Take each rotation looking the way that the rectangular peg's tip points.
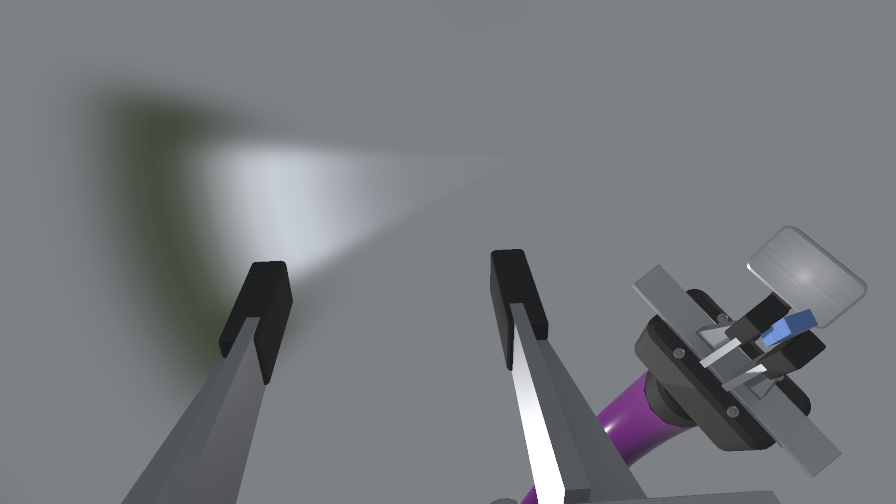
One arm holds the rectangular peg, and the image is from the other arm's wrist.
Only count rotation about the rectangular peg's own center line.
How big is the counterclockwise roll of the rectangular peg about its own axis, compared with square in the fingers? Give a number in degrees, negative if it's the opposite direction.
19.9

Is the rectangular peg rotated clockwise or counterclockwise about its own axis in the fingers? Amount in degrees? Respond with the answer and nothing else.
Counterclockwise, 19.9 deg
